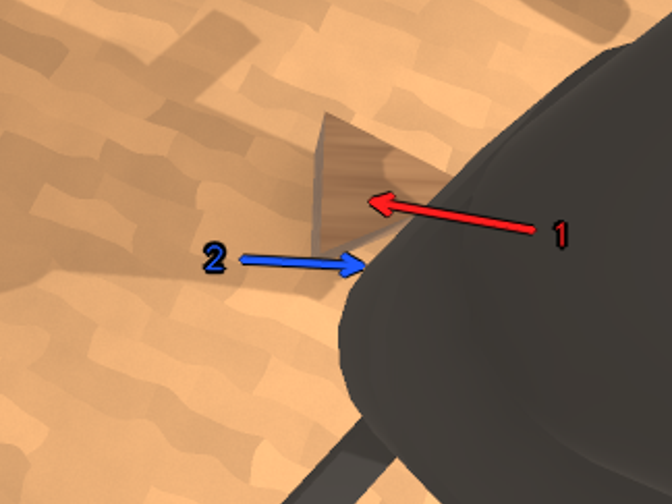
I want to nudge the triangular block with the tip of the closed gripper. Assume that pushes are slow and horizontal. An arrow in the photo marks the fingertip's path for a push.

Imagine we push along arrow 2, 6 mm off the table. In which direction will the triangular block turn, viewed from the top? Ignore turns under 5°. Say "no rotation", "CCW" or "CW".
CCW
